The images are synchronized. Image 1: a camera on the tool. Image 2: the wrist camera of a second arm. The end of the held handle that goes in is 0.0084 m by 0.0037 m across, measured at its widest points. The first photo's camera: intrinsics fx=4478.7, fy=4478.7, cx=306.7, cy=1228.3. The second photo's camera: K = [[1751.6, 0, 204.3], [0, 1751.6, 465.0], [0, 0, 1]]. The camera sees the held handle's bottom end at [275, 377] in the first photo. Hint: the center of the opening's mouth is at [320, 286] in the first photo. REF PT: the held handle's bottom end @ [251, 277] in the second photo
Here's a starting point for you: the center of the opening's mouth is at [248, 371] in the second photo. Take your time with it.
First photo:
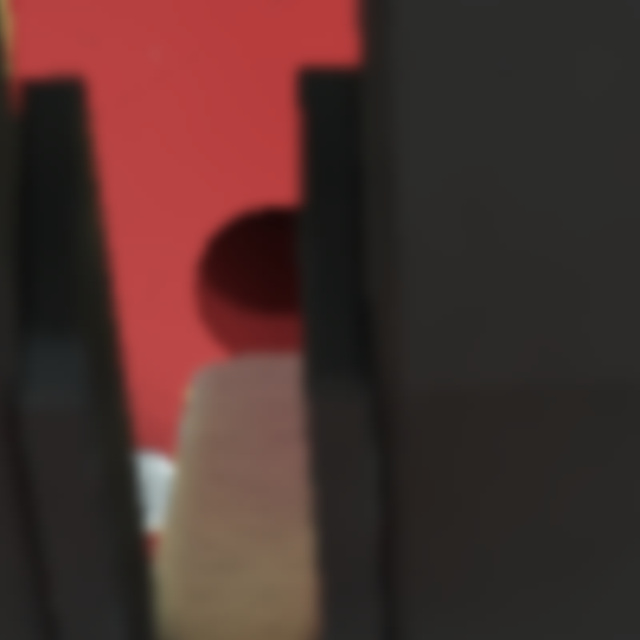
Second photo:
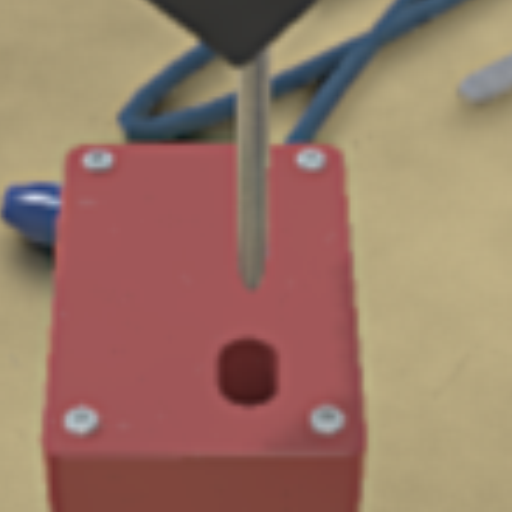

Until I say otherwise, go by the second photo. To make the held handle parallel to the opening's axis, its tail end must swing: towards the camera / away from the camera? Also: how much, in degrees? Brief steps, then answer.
If it were straight, the held handle would be seen about 47° from end-on
It's seen about 47° from end-on
Its tail end leans 47 - 47 = 0°
Final answer: 0 degrees

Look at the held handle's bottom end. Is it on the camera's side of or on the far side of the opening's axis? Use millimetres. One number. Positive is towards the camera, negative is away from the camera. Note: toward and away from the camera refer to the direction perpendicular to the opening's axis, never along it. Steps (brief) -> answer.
The second photo: leading end at [251, 277], opening at [248, 371]
The first photo: leading end at [275, 377], opening at [320, 286]
Let g be the gap along the axis, d the offset away from the second photo's camera, and s the offset to the right in the second photo
s ≈ 0.1 mm
In the second photo it looks 12.2 mm out along the axis: 0.7 g + 0.71 d = 12.2
In the first photo it looks -2.0 mm across the axis (right is positive): 1.0 d + 0.07 s = -2.0
Solving: g = 19.5 mm, d = -2.0 mm
Final answer: 2.0

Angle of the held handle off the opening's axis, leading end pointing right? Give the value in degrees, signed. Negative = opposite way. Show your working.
Leading end at [251, 277]
30 mm back along its center line: [254, 89]
If it were straight, that would be at [254, 88]
The difference has a component of 0.6 px left
At about 8.52 px/mm, that's 0.6 / 8.52 = 0.1 mm
Its tail end leans asin(0.1 / 30) = 0° that way
Final answer: 0
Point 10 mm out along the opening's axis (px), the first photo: [318, 330]
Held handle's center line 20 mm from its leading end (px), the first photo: [263, 484]
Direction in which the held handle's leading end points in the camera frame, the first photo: [0.02, -0.41, 0.91]
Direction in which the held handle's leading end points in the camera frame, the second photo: [0.01, 0.66, 0.75]
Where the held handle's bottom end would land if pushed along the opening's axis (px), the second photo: [249, 381]
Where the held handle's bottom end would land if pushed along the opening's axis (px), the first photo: [283, 288]
